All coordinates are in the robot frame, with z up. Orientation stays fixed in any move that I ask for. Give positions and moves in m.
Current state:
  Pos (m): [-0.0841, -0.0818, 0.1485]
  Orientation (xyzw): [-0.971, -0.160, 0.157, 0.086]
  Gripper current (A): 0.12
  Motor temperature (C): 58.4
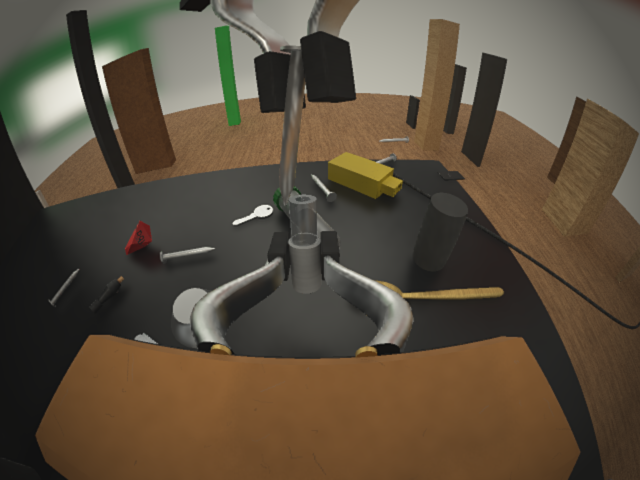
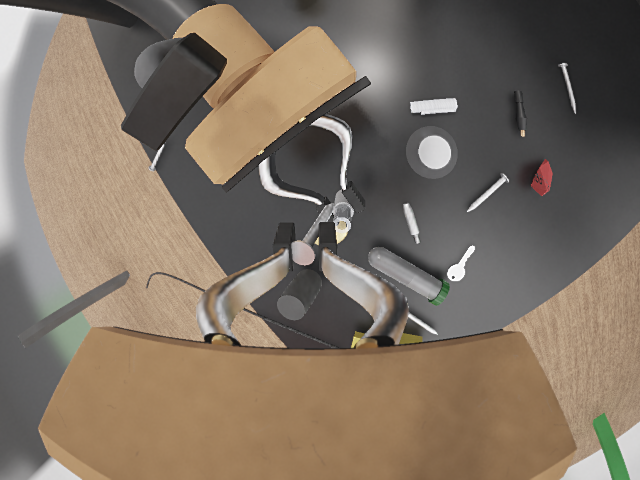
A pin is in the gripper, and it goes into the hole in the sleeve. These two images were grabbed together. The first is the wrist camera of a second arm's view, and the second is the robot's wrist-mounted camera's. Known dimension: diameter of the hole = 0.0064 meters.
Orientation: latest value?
[-0.971, -0.160, 0.157, 0.086]
